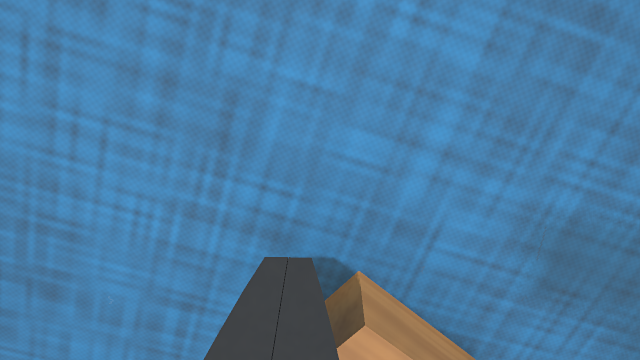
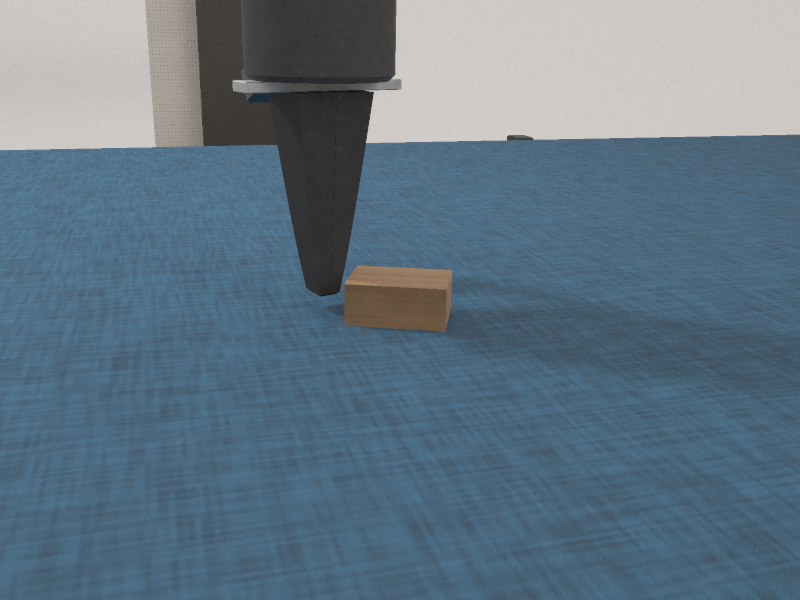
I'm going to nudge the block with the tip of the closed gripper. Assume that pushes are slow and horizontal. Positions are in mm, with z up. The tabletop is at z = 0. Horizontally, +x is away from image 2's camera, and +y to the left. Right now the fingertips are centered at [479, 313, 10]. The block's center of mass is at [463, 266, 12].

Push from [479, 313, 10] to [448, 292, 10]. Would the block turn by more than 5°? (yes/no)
yes
